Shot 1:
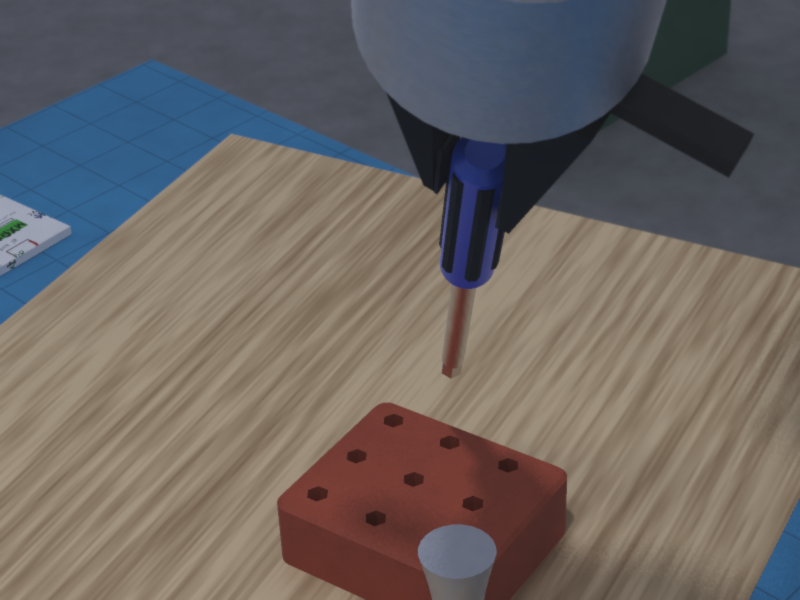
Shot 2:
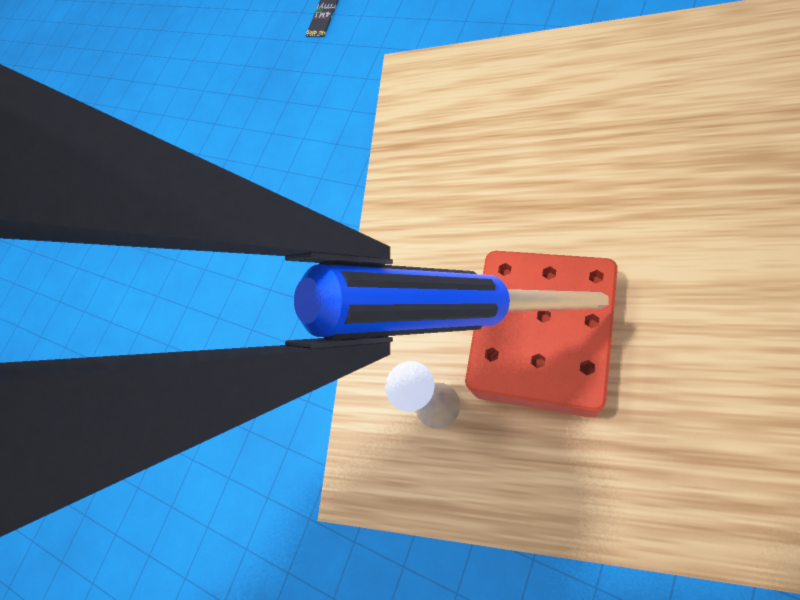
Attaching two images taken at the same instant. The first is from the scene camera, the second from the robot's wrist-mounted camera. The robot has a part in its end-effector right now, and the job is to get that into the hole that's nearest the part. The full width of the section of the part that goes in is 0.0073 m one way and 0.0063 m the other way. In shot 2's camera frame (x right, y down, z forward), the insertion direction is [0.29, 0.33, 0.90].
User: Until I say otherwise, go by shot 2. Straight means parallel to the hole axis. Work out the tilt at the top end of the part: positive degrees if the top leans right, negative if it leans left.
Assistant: -22°
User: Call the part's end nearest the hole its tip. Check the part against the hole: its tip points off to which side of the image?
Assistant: Right
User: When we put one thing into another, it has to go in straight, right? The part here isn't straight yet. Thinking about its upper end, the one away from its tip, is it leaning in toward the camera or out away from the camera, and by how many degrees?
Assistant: In toward the camera, 25 degrees.
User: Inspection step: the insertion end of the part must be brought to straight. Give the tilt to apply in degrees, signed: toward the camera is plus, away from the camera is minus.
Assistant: 25°
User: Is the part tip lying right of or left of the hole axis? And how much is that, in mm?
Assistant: 1.9 mm right
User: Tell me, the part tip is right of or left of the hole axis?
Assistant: Right
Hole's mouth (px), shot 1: [449, 442]
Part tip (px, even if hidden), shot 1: [451, 369]
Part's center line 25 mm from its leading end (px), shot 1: [455, 341]
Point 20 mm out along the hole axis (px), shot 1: [448, 395]
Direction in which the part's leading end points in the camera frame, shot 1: [-0.03, 0.39, 0.92]
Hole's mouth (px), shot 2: [592, 320]
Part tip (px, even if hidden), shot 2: [601, 300]
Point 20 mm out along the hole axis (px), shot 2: [594, 307]
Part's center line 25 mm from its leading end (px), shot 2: [574, 300]
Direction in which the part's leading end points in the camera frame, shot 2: [0.70, 0.00, 0.71]
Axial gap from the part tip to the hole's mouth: 29.8 mm
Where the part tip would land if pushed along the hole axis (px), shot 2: [596, 321]
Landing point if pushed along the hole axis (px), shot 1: [452, 439]
